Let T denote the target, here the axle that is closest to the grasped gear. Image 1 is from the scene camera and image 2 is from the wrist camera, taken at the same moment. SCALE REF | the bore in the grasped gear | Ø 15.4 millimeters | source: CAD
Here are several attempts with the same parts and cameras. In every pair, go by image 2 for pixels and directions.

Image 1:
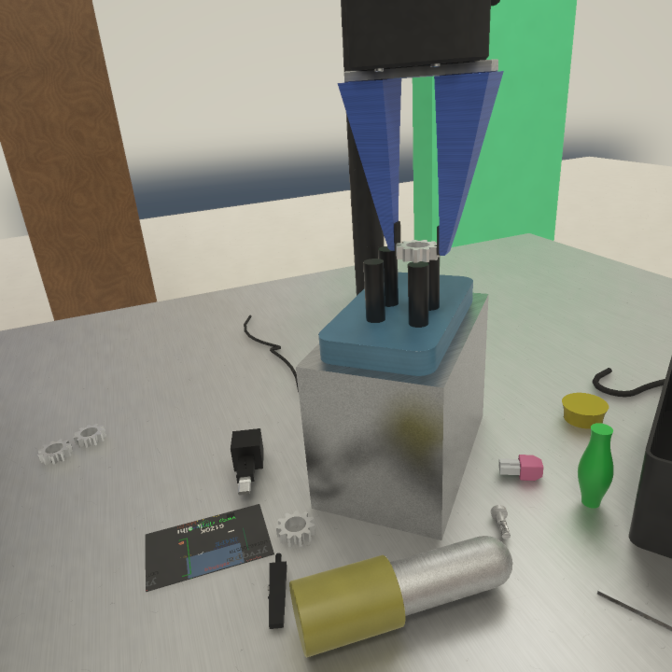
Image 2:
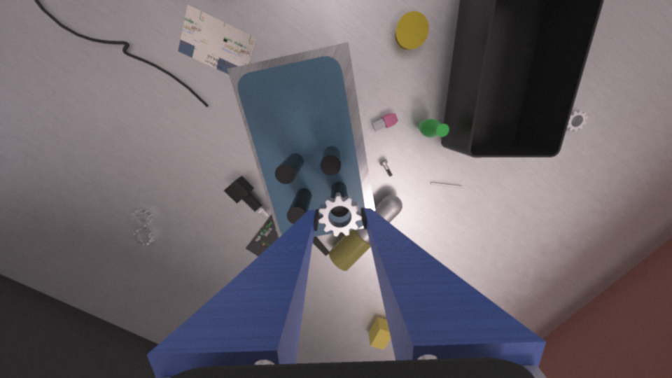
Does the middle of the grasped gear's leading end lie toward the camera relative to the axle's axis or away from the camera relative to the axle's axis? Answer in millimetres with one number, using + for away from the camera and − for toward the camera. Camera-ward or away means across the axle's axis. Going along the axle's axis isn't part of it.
0.7
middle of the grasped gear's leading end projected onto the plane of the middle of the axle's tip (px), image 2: (339, 209)
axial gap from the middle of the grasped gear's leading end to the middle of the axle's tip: 5.1 mm

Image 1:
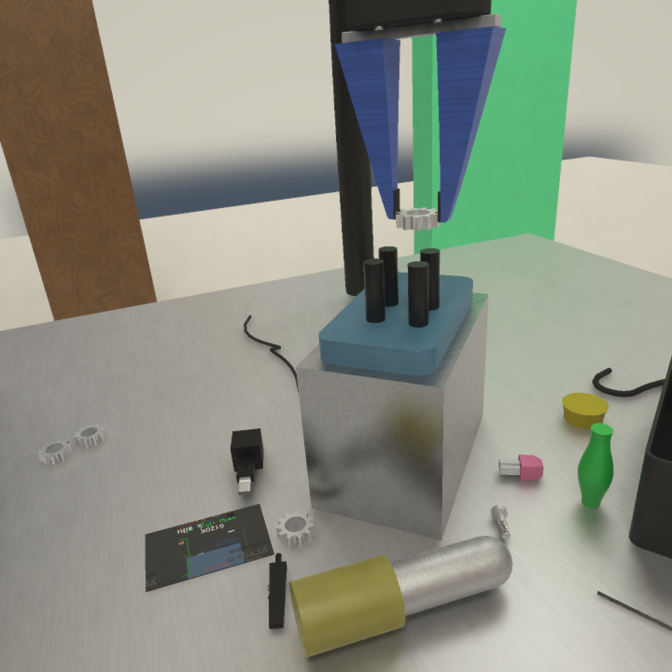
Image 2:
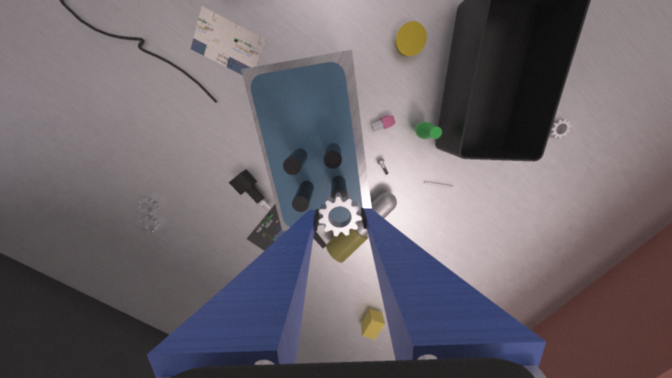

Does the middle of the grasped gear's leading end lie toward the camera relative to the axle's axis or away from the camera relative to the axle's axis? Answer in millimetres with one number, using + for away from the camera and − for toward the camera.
0.0
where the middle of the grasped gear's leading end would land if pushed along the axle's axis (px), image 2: (339, 198)
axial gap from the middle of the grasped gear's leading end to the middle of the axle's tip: 25.8 mm

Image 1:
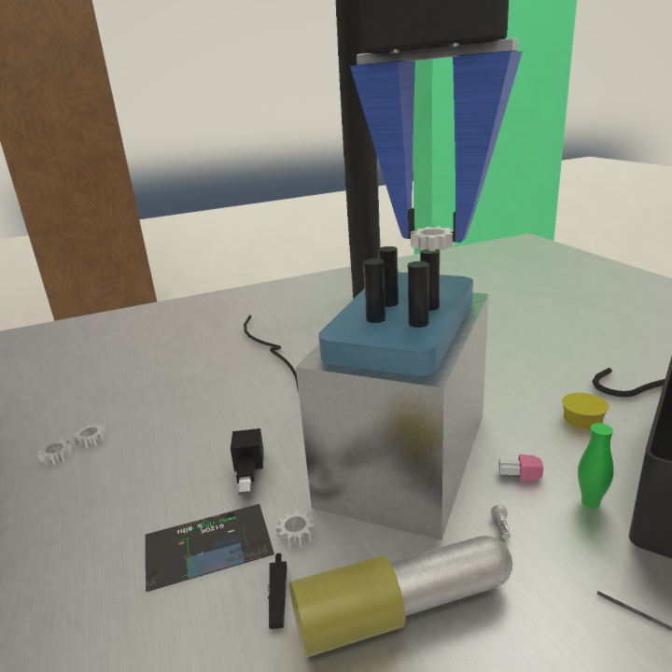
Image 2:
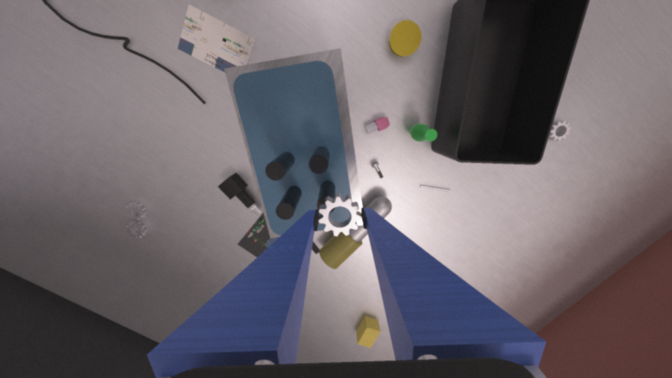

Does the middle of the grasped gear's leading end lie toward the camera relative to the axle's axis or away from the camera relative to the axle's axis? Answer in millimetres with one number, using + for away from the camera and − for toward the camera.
-1.1
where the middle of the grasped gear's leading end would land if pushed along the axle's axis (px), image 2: (339, 204)
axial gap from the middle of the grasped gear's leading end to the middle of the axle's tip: 13.8 mm

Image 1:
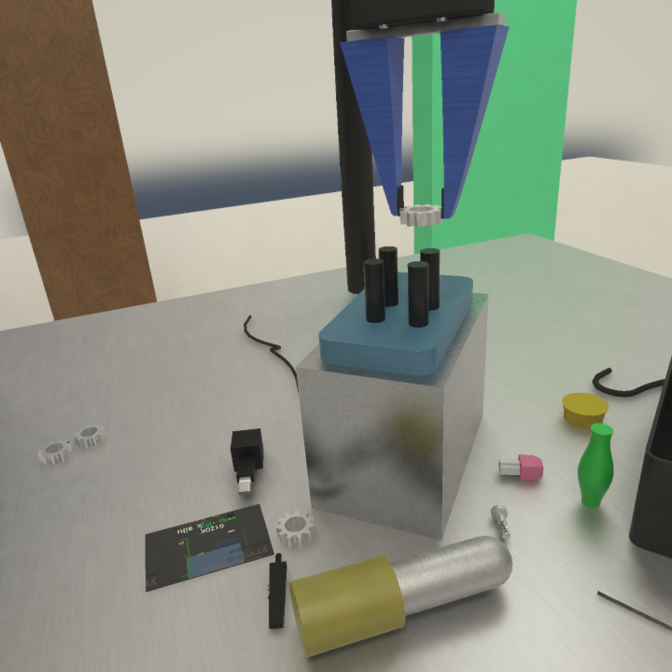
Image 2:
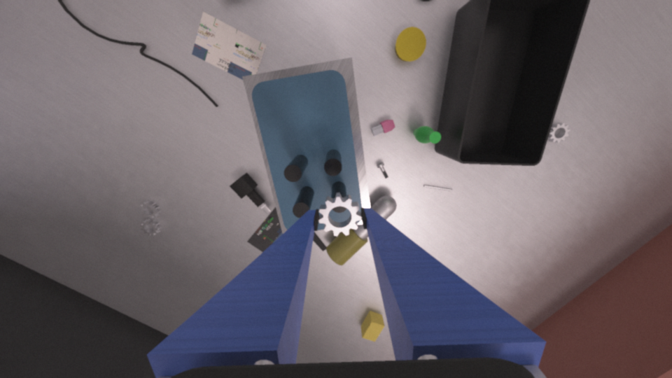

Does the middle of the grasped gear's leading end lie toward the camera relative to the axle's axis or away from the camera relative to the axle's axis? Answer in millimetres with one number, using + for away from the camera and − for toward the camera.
-5.9
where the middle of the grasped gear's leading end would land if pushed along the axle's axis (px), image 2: (339, 198)
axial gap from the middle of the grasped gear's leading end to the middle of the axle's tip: 26.7 mm

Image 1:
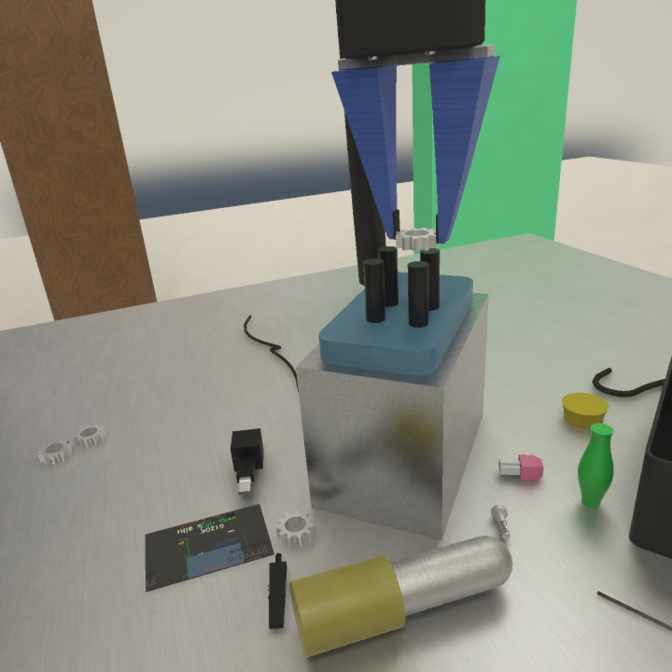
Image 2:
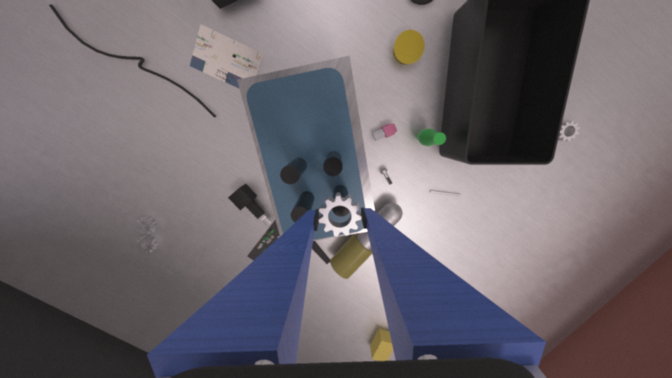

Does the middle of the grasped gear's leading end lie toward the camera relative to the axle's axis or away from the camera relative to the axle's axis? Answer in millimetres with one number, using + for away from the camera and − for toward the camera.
-1.3
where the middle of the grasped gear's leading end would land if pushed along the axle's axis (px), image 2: (339, 206)
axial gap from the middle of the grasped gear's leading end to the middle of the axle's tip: 12.3 mm

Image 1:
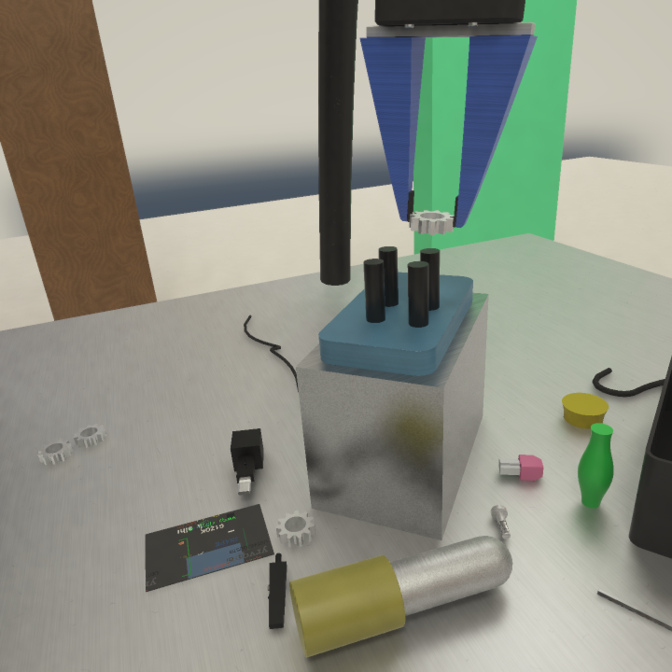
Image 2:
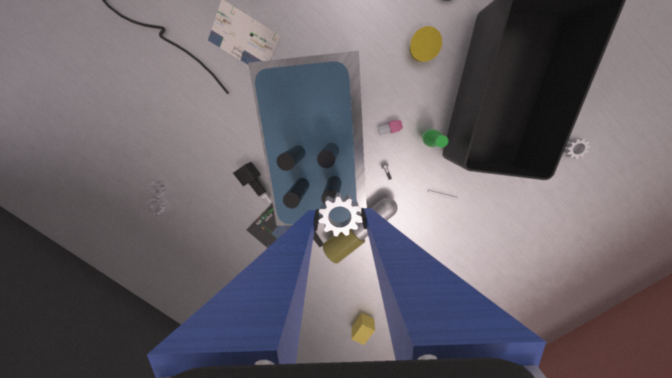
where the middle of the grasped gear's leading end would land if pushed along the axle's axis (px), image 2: (341, 199)
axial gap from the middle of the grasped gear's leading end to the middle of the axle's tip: 24.2 mm
